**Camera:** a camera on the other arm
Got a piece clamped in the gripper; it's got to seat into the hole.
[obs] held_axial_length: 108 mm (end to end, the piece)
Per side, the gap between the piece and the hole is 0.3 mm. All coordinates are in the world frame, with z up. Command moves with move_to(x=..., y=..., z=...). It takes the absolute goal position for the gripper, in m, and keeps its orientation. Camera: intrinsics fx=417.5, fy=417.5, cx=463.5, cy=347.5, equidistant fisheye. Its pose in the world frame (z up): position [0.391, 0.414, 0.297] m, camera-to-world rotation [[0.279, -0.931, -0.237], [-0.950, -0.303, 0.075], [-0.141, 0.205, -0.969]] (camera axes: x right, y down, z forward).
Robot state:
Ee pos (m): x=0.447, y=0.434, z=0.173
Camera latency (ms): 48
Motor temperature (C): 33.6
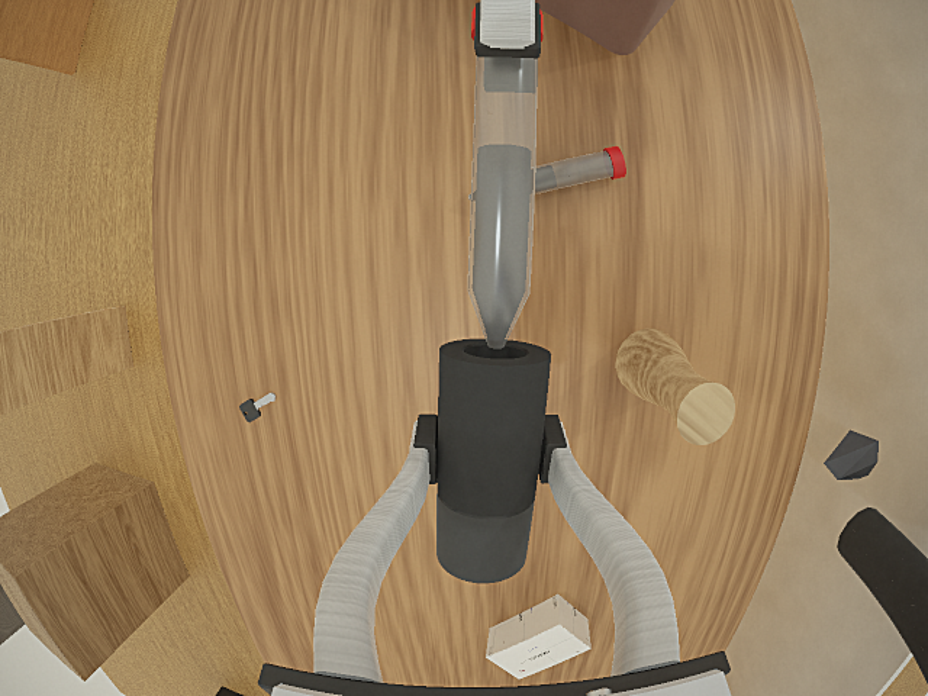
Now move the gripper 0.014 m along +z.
move_to(x=0.447, y=0.434, z=0.187)
